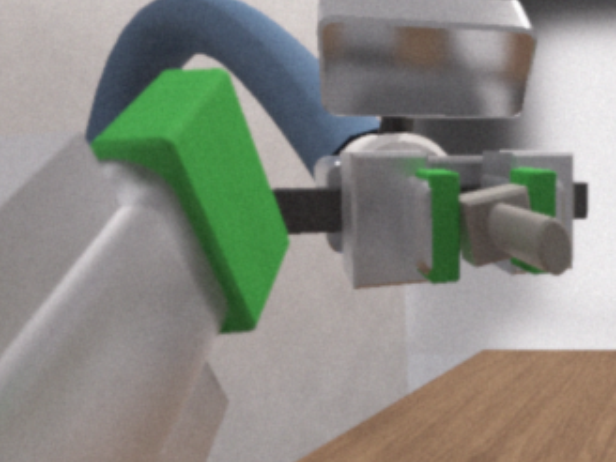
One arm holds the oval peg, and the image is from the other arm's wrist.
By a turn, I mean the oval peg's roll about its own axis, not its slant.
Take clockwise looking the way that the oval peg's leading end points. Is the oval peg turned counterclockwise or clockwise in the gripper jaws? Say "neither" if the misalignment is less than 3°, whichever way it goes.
Clockwise
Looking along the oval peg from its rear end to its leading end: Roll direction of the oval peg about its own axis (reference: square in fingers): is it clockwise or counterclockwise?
Clockwise
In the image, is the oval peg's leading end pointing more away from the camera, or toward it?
Toward
